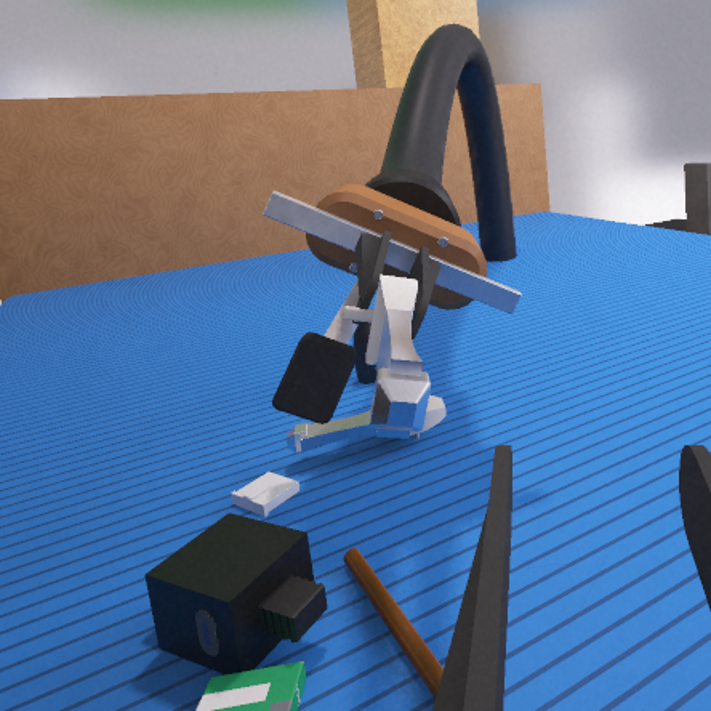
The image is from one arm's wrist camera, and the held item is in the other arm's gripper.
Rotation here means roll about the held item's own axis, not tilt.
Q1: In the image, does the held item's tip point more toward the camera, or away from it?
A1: toward

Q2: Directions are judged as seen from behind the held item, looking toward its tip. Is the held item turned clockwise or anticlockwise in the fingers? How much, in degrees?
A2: 13° clockwise

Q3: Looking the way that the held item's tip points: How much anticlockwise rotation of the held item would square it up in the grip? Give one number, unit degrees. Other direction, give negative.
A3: 13

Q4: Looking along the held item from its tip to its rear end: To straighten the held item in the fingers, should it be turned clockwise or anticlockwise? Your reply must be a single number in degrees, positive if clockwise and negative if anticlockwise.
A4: 13
